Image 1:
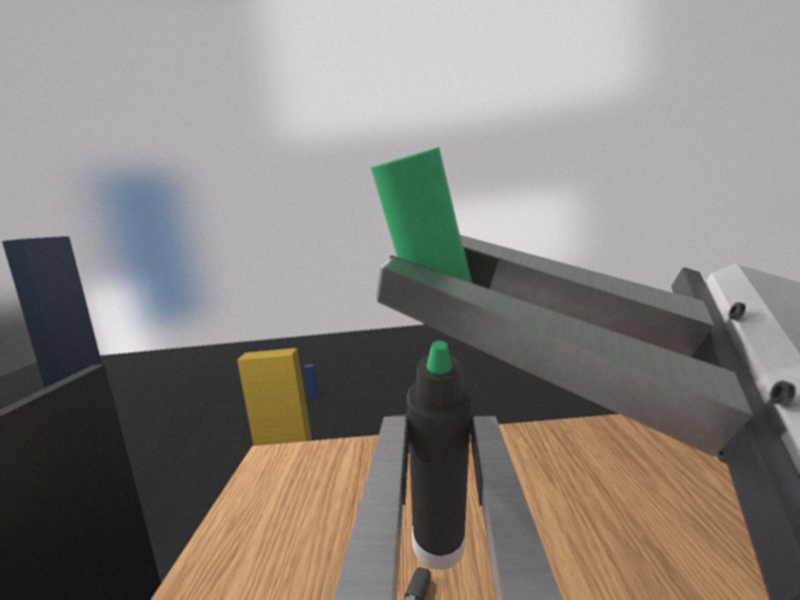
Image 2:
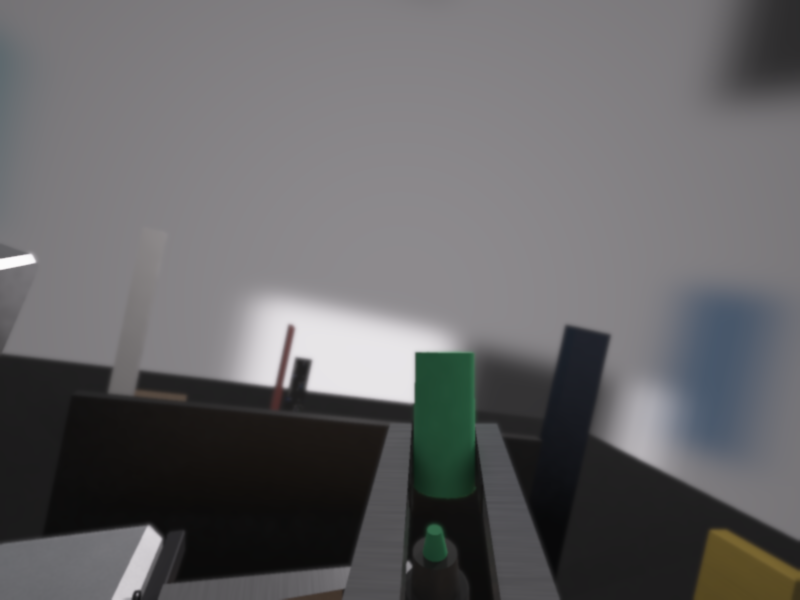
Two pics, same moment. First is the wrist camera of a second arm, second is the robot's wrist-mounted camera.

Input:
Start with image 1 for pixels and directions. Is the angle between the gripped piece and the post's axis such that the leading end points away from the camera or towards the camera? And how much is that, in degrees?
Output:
towards, 6 deg

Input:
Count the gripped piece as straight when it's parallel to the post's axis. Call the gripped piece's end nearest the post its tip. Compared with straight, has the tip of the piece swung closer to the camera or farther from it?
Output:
closer

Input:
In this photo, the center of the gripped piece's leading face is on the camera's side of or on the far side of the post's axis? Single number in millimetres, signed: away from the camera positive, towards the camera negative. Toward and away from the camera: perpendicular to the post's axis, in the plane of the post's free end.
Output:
3.0

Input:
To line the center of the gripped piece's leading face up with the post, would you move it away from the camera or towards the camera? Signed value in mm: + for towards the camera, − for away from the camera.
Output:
3.0

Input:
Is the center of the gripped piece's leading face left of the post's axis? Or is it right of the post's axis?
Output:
right

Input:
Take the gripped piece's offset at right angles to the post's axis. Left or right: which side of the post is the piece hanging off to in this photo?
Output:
right

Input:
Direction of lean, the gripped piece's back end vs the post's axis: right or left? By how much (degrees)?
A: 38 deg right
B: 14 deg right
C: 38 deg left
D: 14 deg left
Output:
D

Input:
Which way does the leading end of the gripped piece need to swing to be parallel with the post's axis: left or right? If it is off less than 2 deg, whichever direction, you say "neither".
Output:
left
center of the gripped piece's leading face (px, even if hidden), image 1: [442, 298]
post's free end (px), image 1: [439, 345]
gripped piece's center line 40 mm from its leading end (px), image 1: [405, 161]
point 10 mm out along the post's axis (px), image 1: [439, 316]
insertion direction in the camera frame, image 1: [0.04, 0.89, 0.46]
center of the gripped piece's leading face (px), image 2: [444, 486]
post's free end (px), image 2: [434, 529]
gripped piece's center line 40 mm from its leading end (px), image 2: [444, 355]
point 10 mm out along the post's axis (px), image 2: [434, 500]
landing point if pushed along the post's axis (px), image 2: [444, 529]
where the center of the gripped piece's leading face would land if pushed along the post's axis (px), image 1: [441, 339]

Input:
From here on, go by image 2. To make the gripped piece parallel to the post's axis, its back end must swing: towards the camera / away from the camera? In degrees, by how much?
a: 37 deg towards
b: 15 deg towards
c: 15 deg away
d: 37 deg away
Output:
b

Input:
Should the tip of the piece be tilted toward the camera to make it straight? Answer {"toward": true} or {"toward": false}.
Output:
{"toward": false}
